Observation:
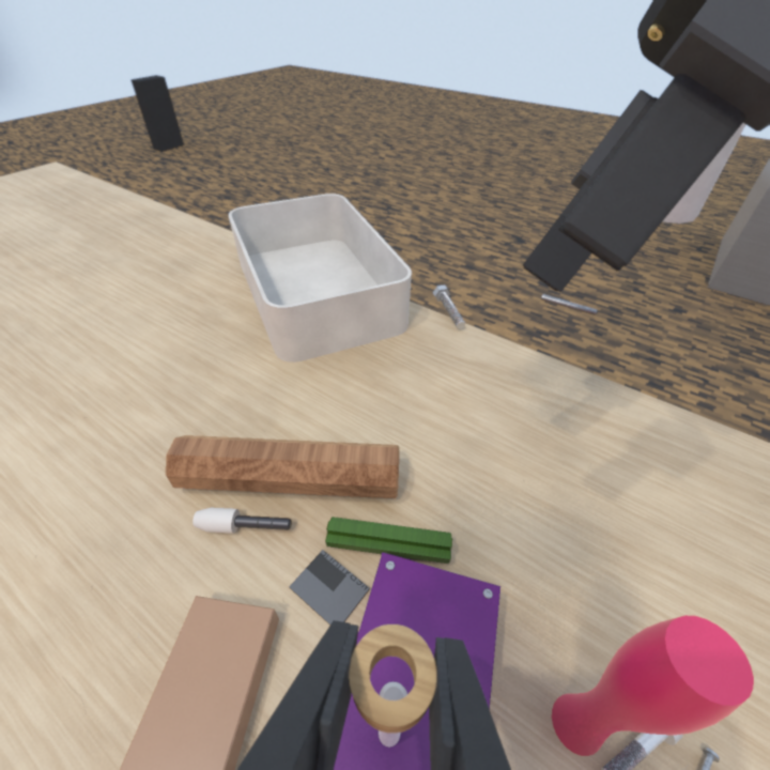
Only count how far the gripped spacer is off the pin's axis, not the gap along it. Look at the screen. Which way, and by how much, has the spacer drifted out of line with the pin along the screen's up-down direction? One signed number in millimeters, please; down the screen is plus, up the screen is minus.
-0.7 mm
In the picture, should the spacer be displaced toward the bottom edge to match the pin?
Yes
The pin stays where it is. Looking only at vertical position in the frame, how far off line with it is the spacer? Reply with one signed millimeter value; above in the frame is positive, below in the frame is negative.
+0.7 mm
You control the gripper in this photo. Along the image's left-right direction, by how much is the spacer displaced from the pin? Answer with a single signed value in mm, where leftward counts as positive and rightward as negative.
+0.8 mm
